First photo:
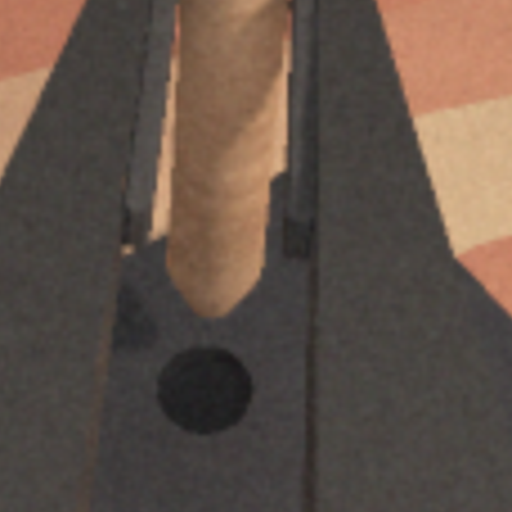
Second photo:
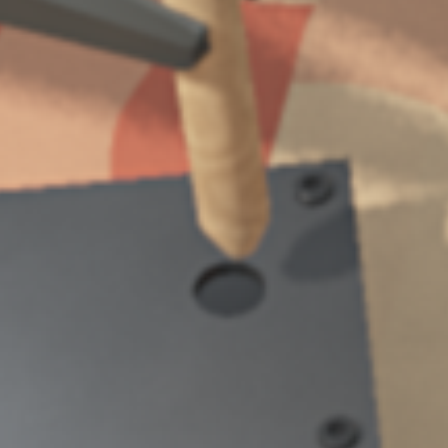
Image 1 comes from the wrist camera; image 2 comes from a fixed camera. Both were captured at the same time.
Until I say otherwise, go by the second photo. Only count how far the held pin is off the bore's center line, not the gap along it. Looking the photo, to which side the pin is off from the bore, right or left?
Right
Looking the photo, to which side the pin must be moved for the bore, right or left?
Left
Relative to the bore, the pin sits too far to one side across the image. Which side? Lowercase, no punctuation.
right
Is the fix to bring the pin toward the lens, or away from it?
Away from the lens, 1.7 mm.
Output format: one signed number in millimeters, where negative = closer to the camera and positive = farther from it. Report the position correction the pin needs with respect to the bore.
1.7
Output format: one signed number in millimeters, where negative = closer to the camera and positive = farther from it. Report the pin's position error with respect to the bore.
-1.7
